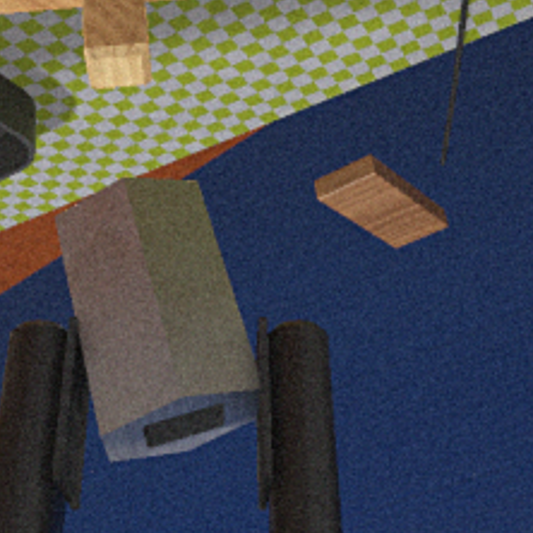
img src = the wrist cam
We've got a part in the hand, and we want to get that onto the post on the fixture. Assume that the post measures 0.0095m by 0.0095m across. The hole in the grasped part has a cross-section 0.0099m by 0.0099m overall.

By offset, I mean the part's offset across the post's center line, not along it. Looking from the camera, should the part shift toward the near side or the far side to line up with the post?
Near side
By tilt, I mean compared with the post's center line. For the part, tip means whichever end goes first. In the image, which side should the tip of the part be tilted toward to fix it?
Right
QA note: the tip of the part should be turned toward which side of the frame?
Right
